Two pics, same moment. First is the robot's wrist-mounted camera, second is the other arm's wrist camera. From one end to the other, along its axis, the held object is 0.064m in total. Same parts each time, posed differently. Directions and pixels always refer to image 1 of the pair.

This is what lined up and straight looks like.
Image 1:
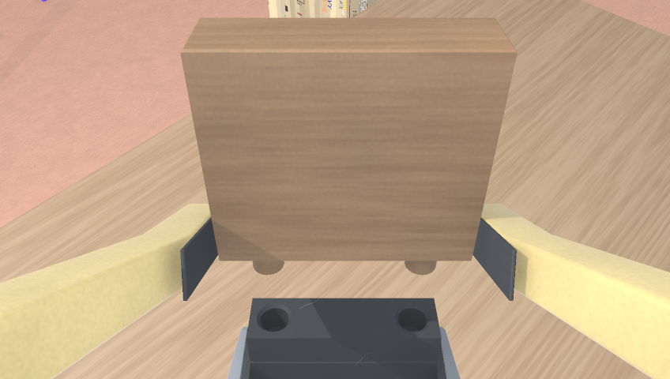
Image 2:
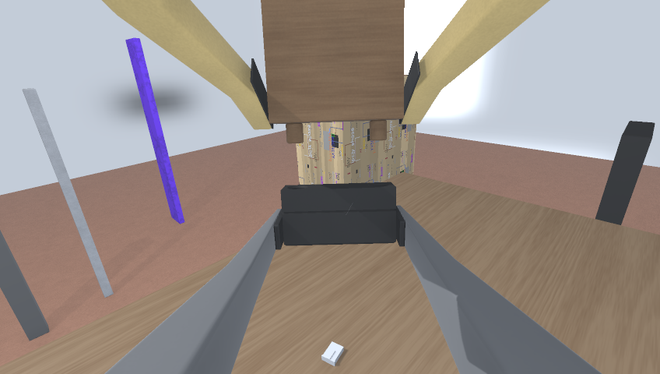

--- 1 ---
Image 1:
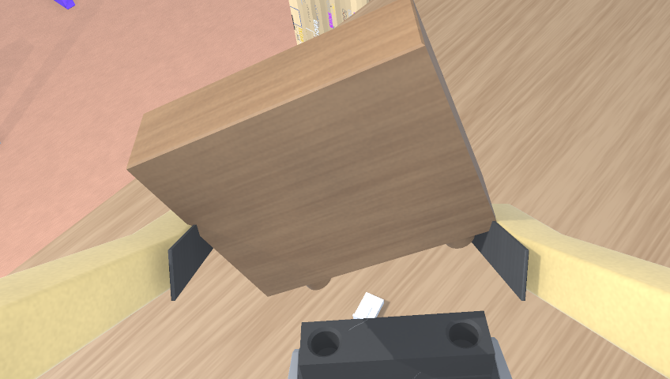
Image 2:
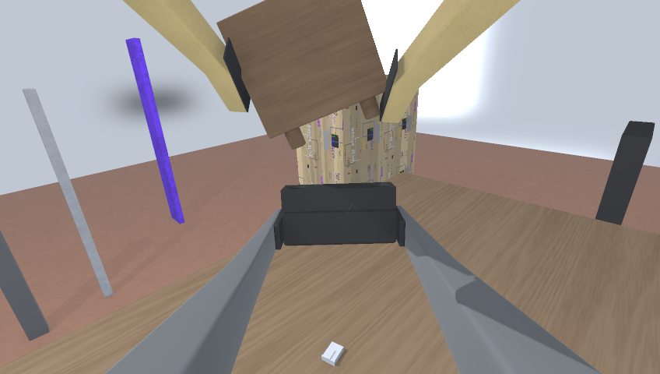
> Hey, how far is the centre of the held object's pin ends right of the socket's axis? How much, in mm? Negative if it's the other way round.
-0.6

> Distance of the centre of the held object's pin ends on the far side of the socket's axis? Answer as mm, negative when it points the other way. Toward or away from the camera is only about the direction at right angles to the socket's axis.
6.9

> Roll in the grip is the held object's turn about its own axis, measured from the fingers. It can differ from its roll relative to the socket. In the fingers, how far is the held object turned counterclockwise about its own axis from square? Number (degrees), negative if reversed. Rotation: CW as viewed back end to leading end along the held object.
2

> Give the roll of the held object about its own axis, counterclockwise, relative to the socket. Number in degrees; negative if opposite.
0

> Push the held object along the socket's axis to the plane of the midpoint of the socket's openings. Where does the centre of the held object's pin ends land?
x=390, y=317

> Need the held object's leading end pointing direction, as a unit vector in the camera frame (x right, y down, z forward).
[0.43, 0.60, 0.68]
